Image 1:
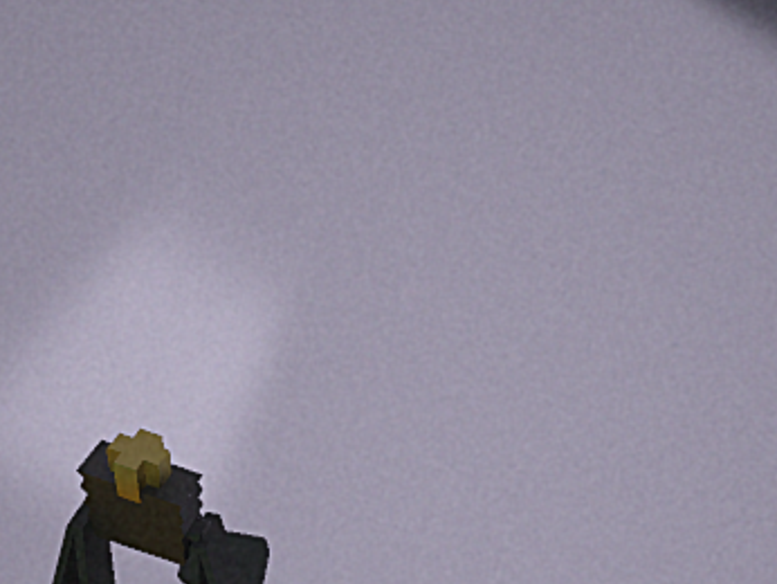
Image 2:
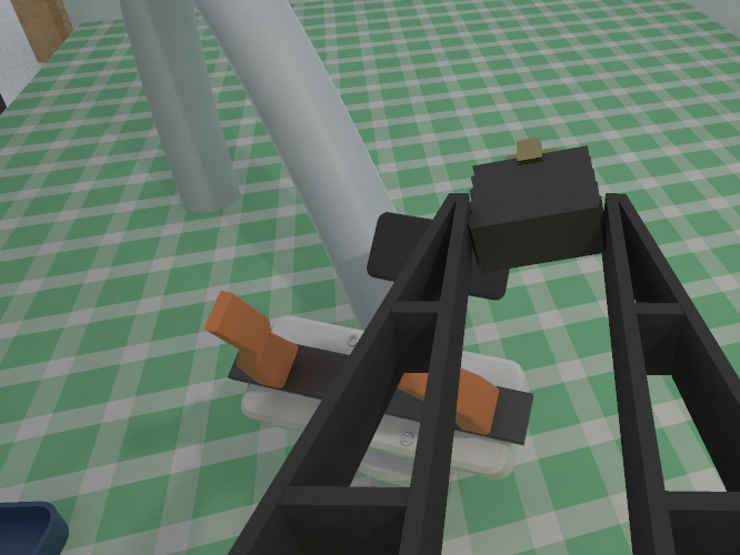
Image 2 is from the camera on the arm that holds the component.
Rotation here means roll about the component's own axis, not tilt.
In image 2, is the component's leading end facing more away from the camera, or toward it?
away
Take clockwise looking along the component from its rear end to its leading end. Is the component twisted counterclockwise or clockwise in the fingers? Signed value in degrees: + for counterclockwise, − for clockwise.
10
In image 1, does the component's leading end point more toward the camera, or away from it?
toward
